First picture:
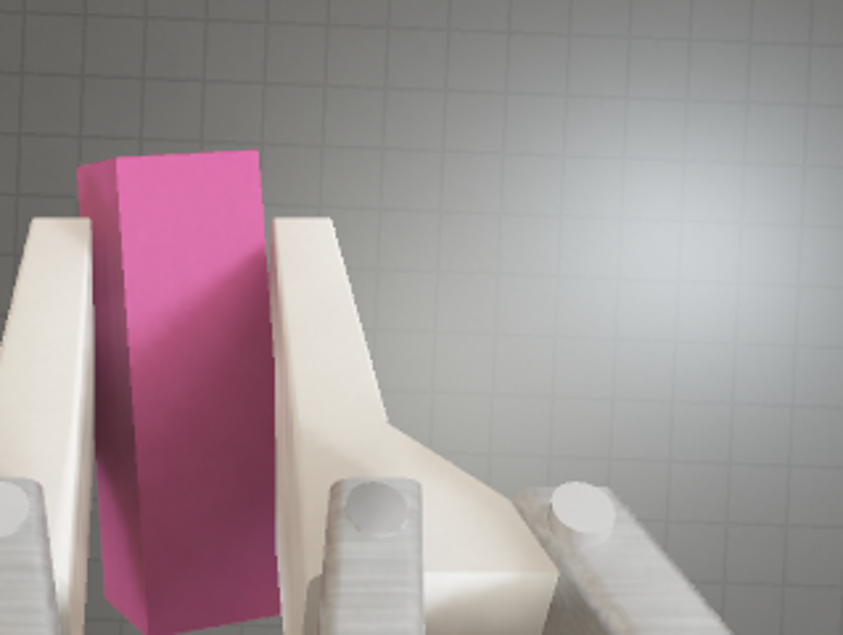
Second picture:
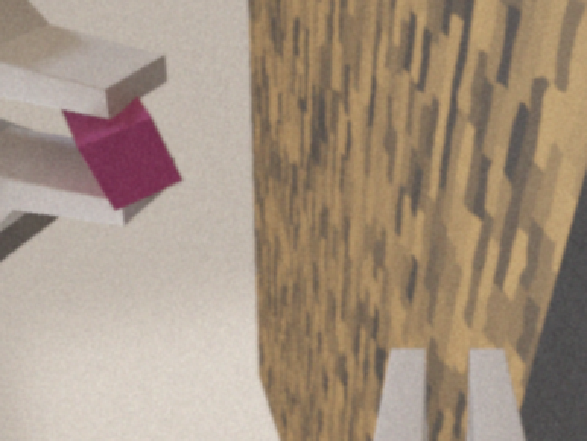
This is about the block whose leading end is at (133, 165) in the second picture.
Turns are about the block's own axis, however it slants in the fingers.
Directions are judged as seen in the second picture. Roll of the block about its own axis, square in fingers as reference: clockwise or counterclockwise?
counterclockwise
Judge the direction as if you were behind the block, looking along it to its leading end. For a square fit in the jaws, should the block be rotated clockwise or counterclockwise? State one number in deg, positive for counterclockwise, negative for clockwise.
19
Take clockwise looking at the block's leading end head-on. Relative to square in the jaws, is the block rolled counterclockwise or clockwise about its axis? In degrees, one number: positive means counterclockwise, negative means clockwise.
19
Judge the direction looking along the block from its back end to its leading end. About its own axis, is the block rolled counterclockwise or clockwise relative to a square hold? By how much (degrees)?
19° clockwise
